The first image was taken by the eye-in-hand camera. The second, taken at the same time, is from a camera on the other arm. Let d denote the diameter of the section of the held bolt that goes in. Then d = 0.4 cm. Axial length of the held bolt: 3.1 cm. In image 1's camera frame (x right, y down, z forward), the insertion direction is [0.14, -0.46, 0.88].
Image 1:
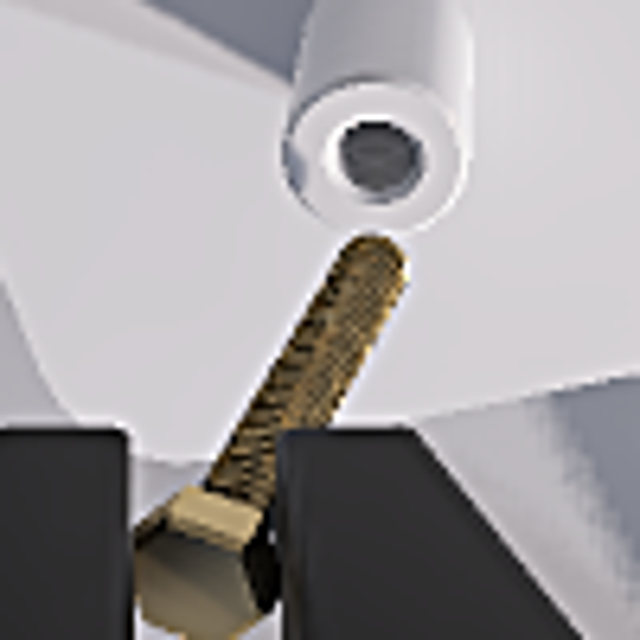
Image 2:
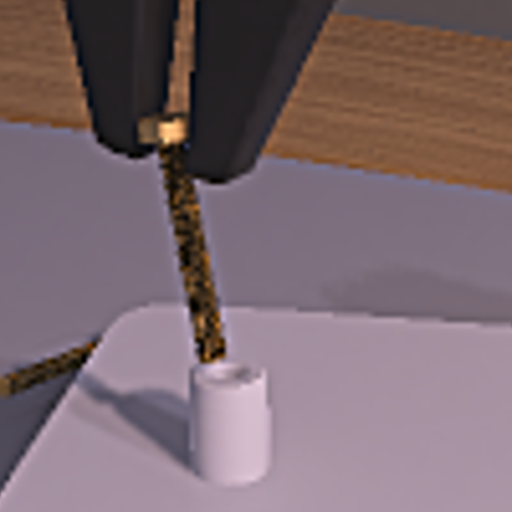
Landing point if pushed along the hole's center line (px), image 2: (213, 384)
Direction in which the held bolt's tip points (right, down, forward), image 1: [0.34, -0.41, 0.85]
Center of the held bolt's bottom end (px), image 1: (375, 264)
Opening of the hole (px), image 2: (227, 371)
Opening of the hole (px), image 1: (374, 160)
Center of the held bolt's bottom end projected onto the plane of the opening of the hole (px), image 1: (379, 231)
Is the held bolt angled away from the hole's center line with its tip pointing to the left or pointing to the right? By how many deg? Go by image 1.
12.0° right
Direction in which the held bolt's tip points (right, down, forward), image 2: [0.18, 0.91, 0.36]
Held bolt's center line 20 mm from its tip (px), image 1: (265, 457)
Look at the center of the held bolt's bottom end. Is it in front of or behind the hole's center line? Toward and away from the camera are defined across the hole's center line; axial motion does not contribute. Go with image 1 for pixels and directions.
Behind
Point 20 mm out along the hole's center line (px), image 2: (225, 223)
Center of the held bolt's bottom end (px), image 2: (213, 358)
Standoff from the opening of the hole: 4 mm
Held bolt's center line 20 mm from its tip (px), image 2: (183, 203)
